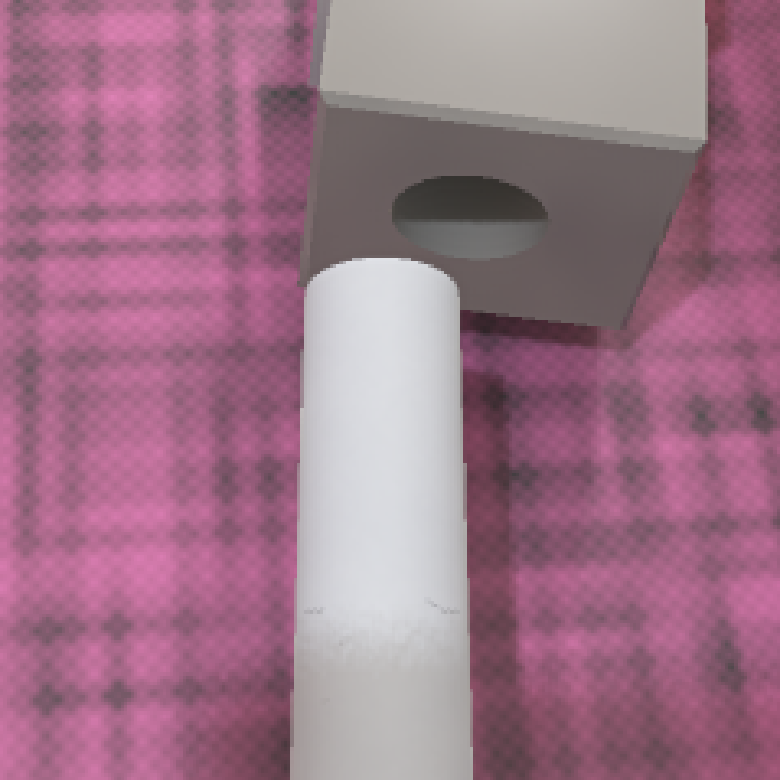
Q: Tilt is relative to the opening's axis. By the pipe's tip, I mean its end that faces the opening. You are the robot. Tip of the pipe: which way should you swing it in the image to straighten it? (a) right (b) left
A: a

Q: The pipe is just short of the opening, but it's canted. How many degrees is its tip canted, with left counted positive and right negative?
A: +5°

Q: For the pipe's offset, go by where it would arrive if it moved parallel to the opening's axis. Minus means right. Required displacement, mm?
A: -5.4 mm

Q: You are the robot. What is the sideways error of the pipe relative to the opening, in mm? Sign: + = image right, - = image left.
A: -5.4 mm

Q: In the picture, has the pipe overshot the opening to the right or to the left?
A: It has overshot to the left.

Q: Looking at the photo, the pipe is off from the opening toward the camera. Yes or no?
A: Yes

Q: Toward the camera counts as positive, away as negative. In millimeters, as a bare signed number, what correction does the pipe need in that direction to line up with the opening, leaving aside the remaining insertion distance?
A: -6.1

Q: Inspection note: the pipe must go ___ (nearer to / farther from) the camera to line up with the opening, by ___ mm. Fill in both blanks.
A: Farther from, 6.1 mm
